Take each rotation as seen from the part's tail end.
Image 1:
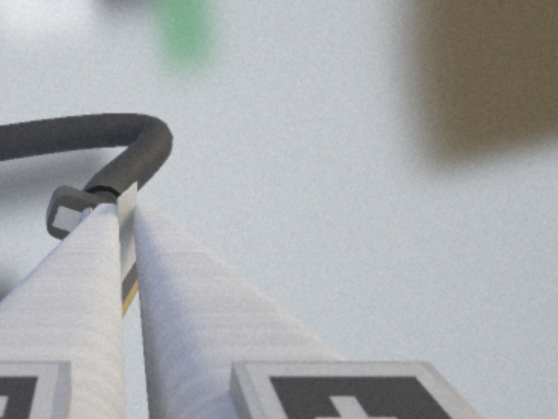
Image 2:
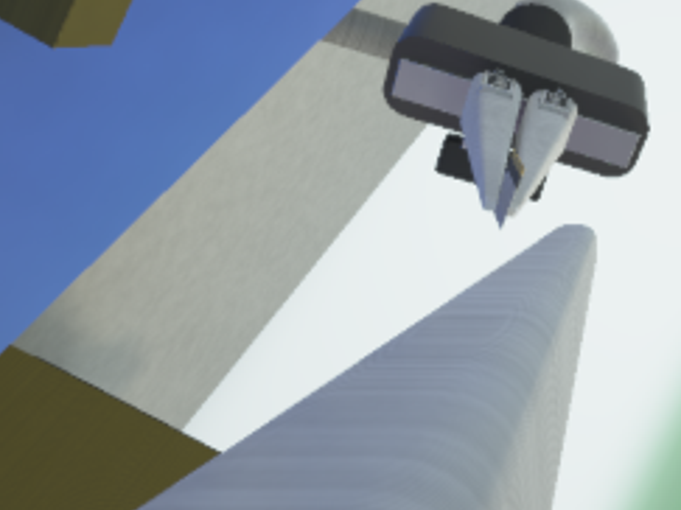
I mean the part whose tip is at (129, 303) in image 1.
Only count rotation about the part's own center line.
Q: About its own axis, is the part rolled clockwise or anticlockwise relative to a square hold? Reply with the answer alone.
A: Clockwise
